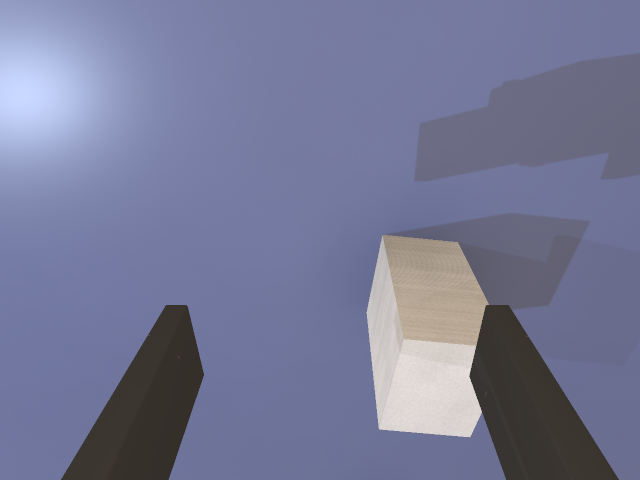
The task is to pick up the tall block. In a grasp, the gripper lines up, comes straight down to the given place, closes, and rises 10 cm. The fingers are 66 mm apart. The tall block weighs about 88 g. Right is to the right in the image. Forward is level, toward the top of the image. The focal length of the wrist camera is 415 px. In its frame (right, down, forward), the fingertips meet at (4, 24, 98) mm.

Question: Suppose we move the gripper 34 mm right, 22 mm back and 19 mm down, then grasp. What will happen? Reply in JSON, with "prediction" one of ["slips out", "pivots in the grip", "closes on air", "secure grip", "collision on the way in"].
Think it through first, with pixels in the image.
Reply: Open fingertips: (337, 350) and (560, 351)
Their height above the table: 69 mm
Way in: clear.
Between the pads: nothing. They close 4 mm short of it.
Answer: {"prediction": "closes on air"}
